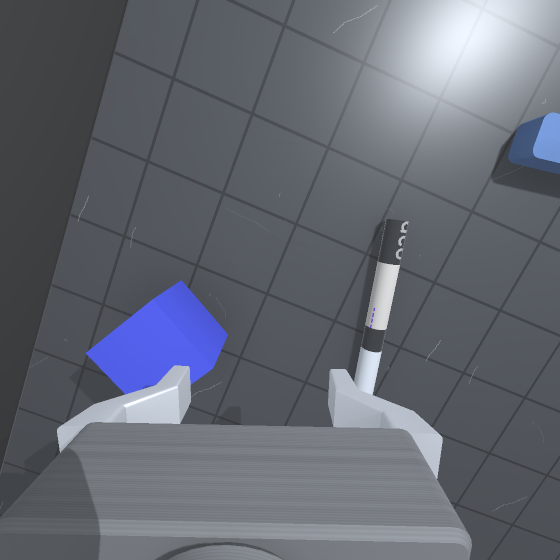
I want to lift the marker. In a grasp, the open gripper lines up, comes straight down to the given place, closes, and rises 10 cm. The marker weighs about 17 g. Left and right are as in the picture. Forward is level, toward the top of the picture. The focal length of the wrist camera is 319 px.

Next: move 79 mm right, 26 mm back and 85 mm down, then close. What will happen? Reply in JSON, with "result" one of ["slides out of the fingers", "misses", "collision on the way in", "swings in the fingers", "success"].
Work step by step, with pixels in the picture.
Open fingertips: (321, 358) and (411, 360)
Their height above the table: 8 mm
Way in: clear.
The fingers overlap it by 8 mm from their tips.
Width at the pads: 17 mm
Once gripped, the pads press on it about 5° from head-on.
Weight: about 17 g
Center of mass: (378, 312), 36 mm horizontally from the middle of where it's gripped
The pads can hold that.
Answer: {"result": "success"}
